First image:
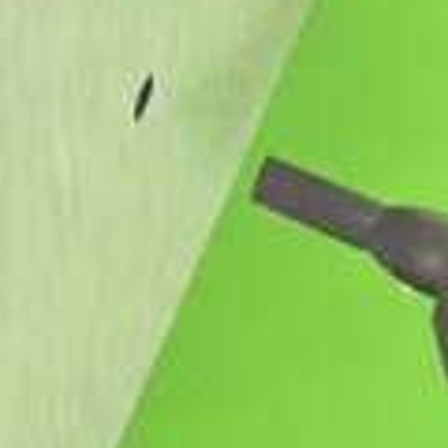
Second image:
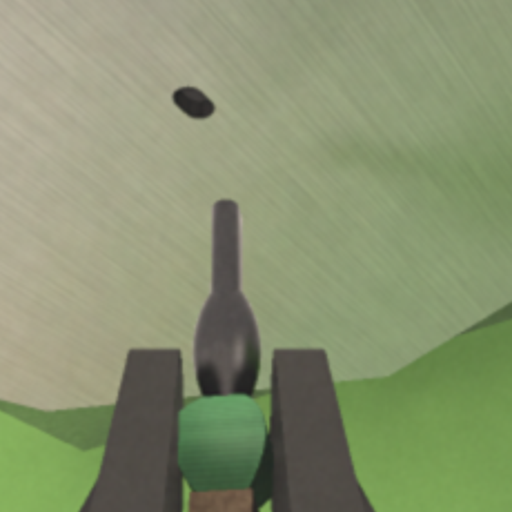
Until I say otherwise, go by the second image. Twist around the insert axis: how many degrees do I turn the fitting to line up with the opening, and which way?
26°, counterclockwise

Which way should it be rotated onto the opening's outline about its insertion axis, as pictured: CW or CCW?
CCW

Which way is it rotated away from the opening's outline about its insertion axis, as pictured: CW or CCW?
CW

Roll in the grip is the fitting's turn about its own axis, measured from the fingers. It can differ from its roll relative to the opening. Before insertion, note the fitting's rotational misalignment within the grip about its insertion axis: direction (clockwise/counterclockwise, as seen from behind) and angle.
Counterclockwise, 9°

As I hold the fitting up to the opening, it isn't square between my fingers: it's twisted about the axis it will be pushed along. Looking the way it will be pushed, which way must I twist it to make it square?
Clockwise

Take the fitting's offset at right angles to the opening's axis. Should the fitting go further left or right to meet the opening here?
left

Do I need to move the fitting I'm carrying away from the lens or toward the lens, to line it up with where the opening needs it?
I need to move it toward the lens.

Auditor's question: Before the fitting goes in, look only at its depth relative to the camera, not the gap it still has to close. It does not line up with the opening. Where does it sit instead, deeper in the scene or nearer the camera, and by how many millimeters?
Deeper in the scene, 4.6 mm

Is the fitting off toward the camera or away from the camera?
away from the camera
